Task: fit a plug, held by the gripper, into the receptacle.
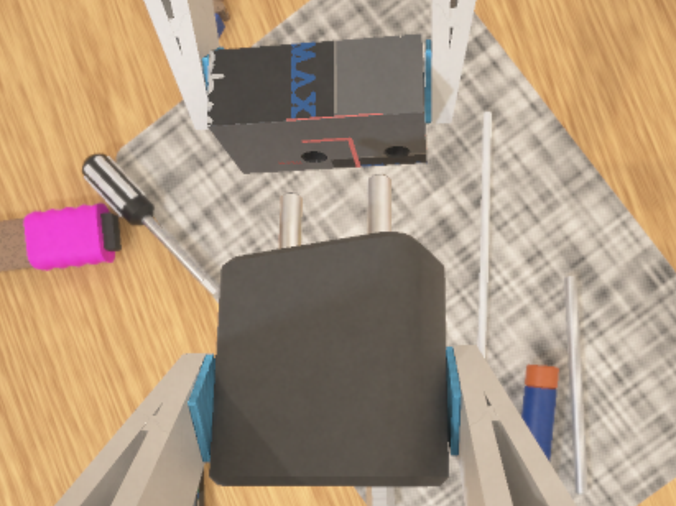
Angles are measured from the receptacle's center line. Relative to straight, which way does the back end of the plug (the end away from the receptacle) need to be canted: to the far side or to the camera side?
Far side
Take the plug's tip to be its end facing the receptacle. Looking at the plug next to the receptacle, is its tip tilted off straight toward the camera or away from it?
Its tip is tilted off away from the camera.
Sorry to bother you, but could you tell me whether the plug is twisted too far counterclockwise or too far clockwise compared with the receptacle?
Counterclockwise
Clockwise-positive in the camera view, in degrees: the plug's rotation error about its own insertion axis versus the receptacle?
-18°
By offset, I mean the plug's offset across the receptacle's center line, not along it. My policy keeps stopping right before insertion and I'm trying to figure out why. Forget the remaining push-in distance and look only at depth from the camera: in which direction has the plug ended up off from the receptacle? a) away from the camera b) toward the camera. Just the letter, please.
b
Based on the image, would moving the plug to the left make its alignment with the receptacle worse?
Yes
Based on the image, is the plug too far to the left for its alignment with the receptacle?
Yes
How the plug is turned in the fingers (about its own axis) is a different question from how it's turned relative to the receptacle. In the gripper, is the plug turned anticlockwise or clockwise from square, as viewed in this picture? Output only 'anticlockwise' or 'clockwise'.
anticlockwise
